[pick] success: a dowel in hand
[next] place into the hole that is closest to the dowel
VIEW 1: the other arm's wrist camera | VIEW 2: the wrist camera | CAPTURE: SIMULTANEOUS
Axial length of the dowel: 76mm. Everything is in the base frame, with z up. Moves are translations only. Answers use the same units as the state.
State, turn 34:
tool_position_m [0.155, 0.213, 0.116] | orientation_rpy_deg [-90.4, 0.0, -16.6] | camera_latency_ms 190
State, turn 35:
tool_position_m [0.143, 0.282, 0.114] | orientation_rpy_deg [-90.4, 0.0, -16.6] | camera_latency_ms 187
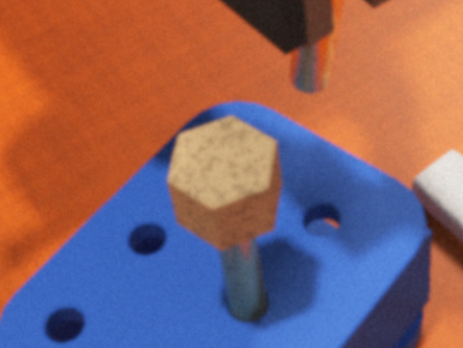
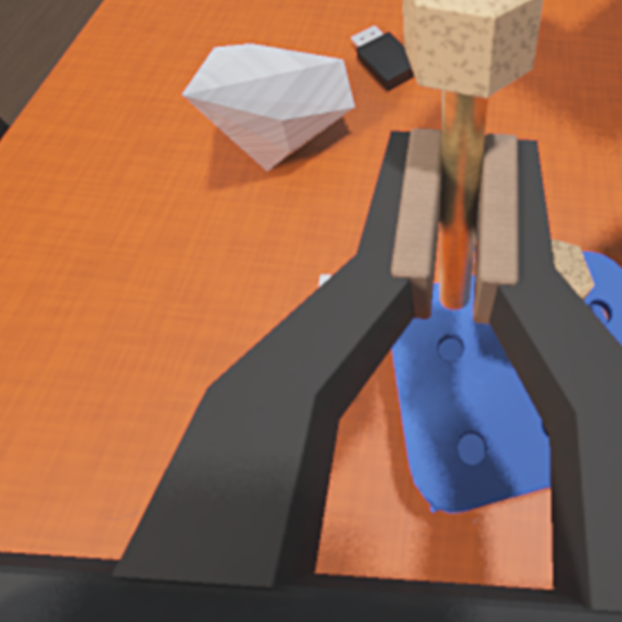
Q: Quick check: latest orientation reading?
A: [-90.4, 0.0, -16.6]

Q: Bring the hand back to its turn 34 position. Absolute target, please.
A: [0.155, 0.213, 0.116]
